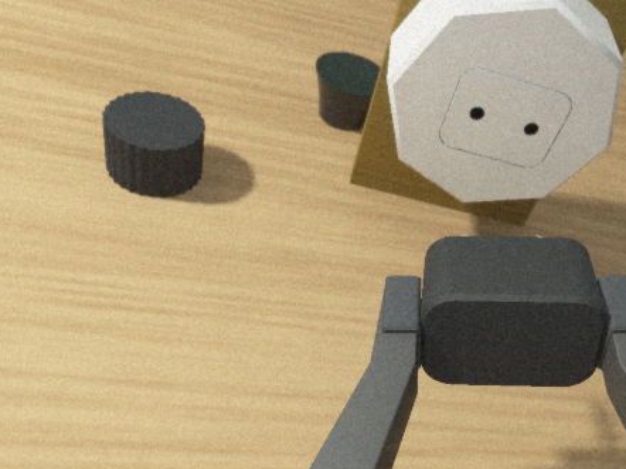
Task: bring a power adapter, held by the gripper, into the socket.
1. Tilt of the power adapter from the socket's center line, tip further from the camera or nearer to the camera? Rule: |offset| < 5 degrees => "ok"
Further

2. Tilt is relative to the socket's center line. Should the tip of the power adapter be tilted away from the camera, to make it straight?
No

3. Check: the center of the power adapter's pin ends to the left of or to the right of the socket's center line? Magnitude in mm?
4.8 mm left

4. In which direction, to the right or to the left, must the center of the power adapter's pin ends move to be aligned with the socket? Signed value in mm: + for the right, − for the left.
4.8

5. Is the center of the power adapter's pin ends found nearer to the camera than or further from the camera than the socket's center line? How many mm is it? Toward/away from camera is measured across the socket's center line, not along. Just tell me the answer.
2.2 mm nearer

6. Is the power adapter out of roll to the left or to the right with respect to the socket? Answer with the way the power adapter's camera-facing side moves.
Left

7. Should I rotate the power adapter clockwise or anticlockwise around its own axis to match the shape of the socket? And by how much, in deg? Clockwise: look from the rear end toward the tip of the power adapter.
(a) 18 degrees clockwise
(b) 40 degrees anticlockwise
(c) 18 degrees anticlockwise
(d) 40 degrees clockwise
a

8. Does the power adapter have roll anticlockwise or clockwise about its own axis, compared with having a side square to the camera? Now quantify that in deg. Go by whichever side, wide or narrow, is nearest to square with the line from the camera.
8 degrees clockwise
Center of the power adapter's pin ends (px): (501, 241)
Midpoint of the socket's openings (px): (504, 121)
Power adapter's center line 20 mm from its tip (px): (505, 287)
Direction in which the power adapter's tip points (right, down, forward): [0.03, -0.61, 0.79]
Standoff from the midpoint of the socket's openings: 57.4 mm
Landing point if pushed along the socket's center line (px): (488, 117)
